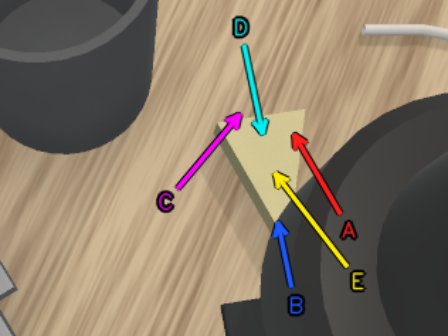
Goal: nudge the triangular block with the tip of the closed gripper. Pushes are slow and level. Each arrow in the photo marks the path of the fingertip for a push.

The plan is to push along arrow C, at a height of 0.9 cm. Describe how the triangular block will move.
It slides, and turns clockwise by about 35° (seen from above).
